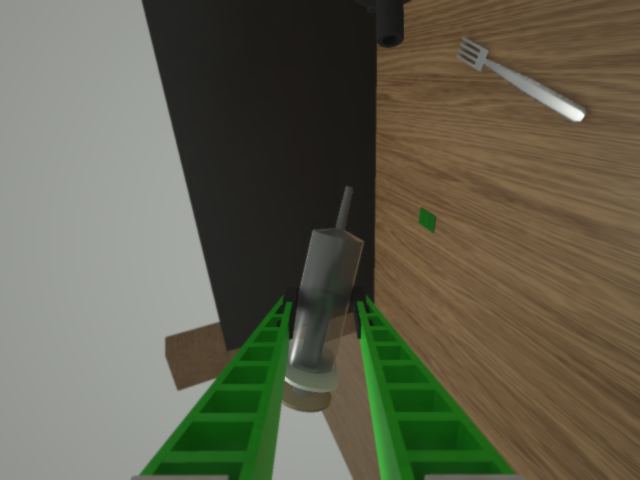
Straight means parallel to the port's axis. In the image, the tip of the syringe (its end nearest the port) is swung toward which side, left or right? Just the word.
right
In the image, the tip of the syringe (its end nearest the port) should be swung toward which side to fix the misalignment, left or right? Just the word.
left
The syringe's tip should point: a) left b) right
a
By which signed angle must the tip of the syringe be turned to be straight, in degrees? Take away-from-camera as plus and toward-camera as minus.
+5.0°
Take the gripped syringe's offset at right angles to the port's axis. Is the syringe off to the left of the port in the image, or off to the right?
It's off to the left.
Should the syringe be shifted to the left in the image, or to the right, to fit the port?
It should be shifted to the right.
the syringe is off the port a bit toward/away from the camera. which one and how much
away, 19.3 mm
